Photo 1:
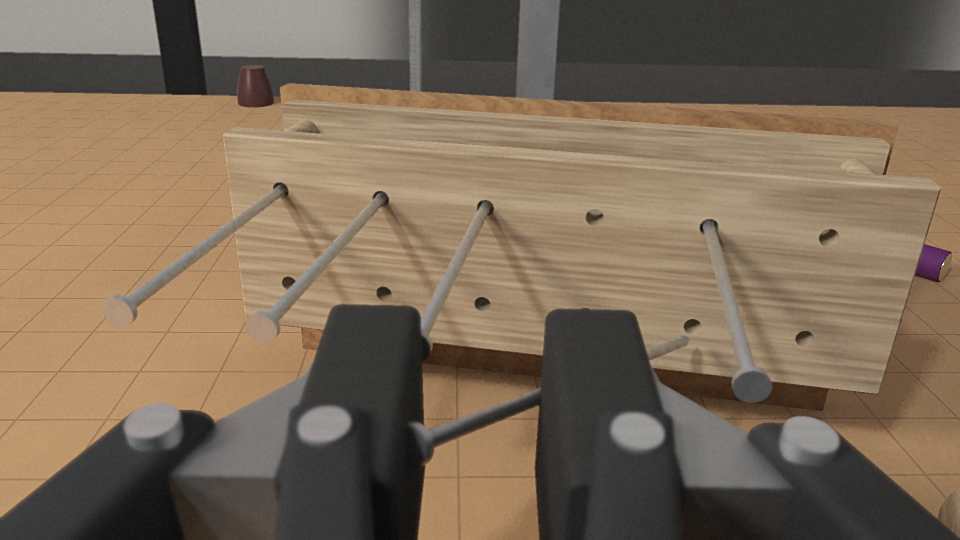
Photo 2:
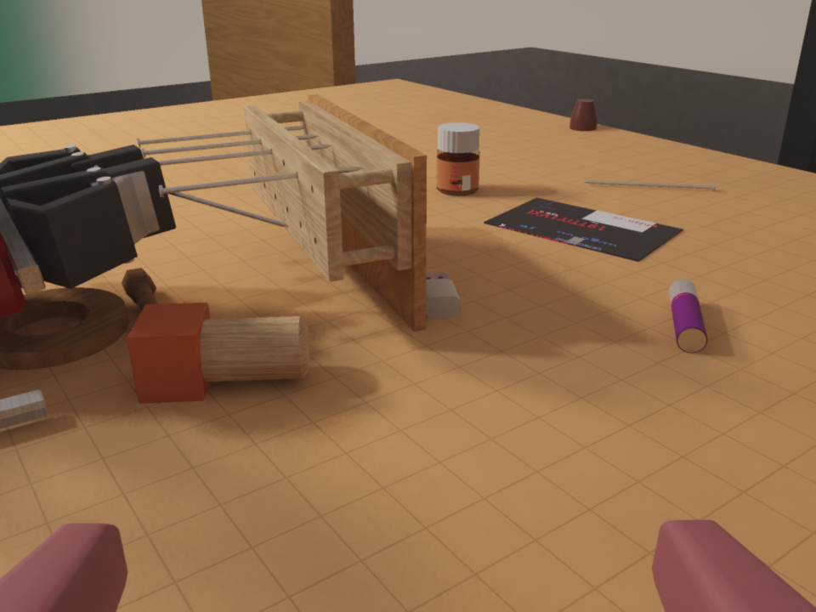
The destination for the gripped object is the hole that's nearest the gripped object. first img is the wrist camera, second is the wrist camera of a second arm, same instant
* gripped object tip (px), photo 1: [689, 338]
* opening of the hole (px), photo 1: [692, 326]
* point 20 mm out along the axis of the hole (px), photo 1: [702, 387]
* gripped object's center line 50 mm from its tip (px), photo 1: [547, 393]
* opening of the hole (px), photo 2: [300, 225]
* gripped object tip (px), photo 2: [289, 226]
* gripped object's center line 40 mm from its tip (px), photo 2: [187, 197]
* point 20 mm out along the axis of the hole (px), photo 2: [249, 232]
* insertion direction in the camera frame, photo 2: [0.92, -0.17, 0.35]
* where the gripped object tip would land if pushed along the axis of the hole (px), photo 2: [300, 224]
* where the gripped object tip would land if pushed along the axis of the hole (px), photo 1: [687, 327]
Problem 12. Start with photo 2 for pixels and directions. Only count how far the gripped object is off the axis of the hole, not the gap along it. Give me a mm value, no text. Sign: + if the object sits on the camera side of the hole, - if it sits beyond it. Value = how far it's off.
-0.9
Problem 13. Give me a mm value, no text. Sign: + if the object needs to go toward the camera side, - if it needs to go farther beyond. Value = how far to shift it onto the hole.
0.9
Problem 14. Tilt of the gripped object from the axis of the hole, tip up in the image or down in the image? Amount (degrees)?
down, 24°
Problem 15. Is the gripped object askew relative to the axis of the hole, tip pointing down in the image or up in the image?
down
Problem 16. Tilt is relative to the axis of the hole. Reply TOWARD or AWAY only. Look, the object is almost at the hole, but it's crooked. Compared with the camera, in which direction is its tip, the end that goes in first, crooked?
TOWARD
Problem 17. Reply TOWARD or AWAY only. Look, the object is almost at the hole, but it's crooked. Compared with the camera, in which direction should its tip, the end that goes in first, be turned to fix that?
AWAY
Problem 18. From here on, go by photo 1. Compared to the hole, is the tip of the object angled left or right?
Right.
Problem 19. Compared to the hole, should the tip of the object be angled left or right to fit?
Left.
